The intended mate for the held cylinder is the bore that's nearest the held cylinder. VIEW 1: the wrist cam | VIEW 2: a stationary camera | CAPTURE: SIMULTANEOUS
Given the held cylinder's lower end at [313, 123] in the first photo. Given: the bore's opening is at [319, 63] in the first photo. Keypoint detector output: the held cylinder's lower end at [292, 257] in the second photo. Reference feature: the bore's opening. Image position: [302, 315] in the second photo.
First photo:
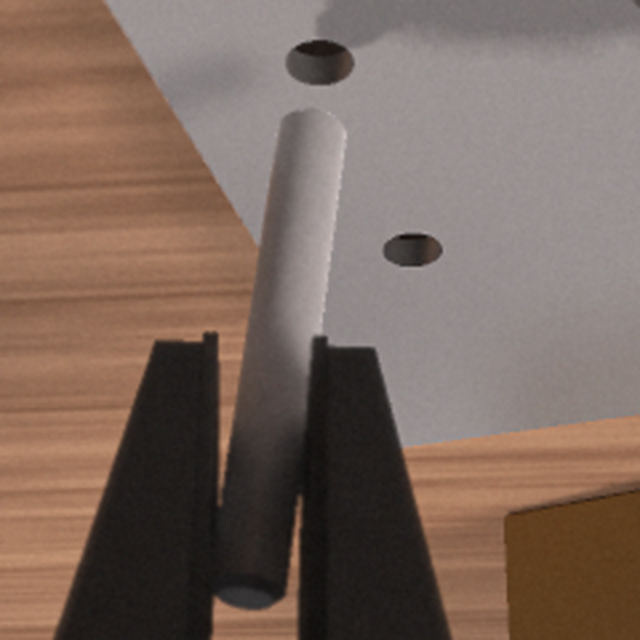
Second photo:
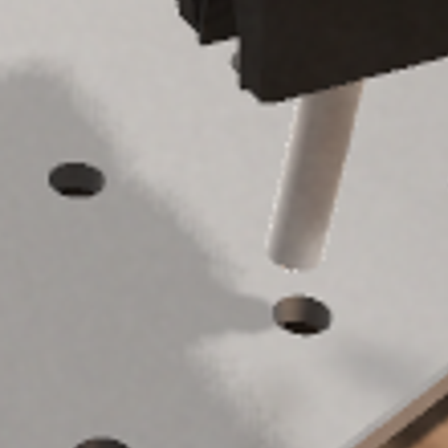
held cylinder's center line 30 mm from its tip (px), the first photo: [248, 577]
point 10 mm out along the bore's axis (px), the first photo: [317, 189]
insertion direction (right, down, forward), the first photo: [0.04, -0.86, 0.51]
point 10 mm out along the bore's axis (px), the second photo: [315, 206]
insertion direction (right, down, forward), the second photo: [-0.04, 0.85, 0.52]
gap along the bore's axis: 6.3 mm
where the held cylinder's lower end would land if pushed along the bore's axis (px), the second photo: [284, 324]
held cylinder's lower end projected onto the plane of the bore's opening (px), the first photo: [314, 45]
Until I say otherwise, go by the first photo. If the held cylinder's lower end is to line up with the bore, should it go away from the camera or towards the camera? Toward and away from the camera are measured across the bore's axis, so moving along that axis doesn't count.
away
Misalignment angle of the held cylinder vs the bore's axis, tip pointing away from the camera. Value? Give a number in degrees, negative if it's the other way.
-2
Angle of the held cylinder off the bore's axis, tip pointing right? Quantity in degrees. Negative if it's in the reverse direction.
6
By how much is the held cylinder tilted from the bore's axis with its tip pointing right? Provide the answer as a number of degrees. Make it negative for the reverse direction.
6
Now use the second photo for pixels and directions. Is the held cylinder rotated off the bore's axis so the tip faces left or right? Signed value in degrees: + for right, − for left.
-5
